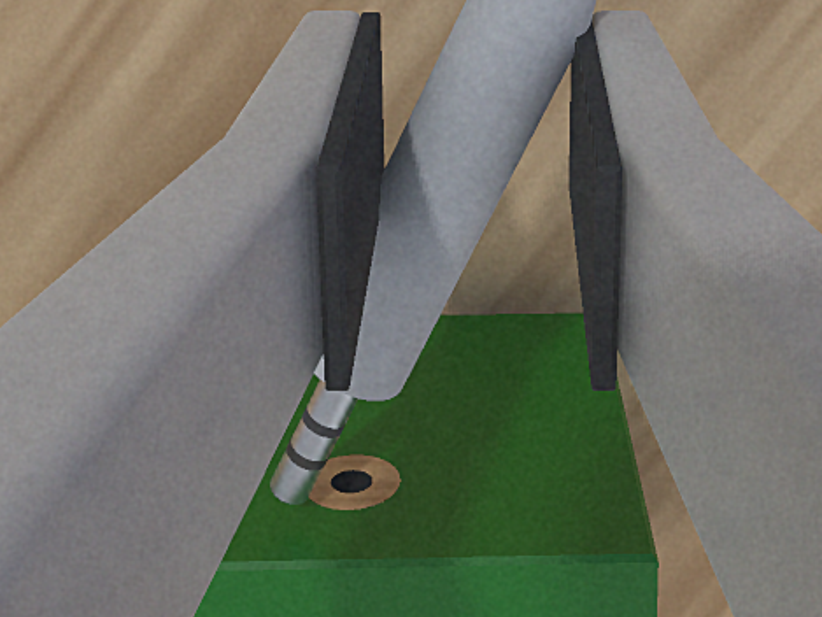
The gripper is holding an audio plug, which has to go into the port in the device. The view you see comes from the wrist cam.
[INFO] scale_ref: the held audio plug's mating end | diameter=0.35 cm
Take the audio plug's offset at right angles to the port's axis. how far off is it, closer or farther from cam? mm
closer, 5.1 mm
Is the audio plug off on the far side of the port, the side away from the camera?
No
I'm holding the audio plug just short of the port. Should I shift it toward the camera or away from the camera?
I should shift it away from the camera.
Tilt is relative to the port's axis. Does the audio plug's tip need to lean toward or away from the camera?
It needs to lean toward the camera.
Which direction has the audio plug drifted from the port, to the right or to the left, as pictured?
It has drifted to the left.
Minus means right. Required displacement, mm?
-5.6 mm
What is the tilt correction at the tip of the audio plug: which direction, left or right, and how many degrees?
Right, 24°
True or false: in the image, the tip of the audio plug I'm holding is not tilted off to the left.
False
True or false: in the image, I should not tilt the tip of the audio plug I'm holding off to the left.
True
